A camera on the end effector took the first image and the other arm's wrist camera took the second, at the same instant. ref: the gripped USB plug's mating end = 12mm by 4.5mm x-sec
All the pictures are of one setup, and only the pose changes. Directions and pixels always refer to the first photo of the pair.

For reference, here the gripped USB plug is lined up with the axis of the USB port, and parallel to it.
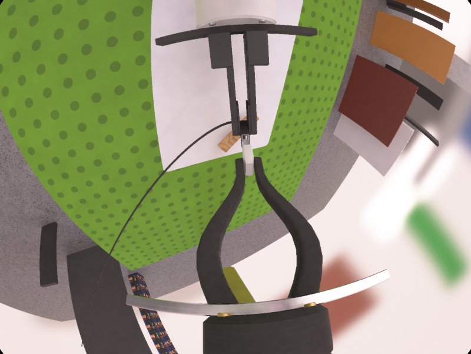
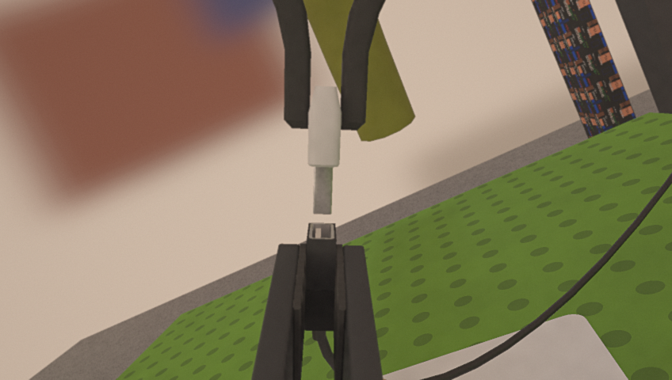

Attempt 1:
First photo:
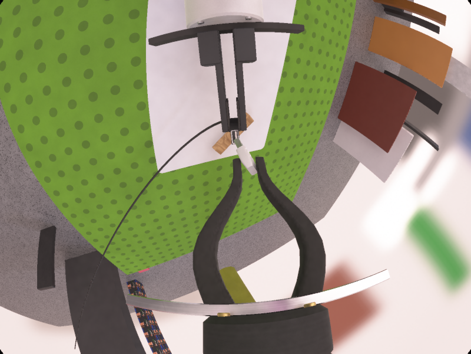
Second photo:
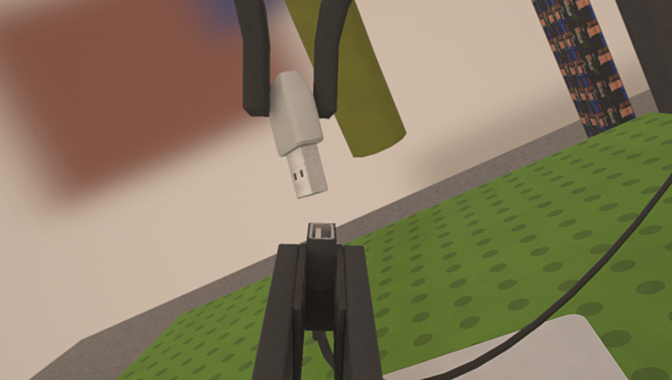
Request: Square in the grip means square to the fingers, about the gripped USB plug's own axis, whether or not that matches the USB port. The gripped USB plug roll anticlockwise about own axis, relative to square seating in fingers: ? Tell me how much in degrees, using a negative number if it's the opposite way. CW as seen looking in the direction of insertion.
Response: 21
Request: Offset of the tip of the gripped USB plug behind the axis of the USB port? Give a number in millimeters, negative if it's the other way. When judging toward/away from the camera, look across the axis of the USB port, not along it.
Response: 0.2
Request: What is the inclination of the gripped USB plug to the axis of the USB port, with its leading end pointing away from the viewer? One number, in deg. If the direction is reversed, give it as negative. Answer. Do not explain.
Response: -13
